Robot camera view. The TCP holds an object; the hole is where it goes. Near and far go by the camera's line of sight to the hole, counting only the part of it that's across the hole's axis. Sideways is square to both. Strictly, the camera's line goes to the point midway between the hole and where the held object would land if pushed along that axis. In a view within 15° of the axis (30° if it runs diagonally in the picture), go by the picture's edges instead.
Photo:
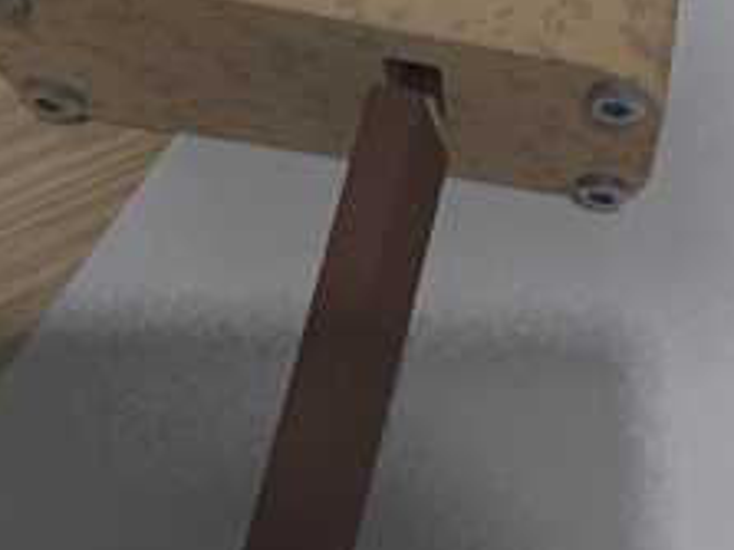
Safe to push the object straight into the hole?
Not yet. Swing the object's tail end 2° right, pivoting on its tip. Turn it 10° clockwise, as seen from its tail end. Move the object 1.1 mm toward the camera. Then slide it straight in.
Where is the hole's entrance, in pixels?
[415, 97]
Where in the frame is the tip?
[411, 122]
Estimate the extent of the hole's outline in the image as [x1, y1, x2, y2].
[382, 55, 445, 135]
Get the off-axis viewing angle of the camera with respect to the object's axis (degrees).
62°
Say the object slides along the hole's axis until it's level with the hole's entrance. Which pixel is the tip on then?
[415, 102]
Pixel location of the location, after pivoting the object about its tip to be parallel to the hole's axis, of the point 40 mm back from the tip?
[343, 461]
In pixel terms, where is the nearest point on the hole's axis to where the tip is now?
[411, 117]
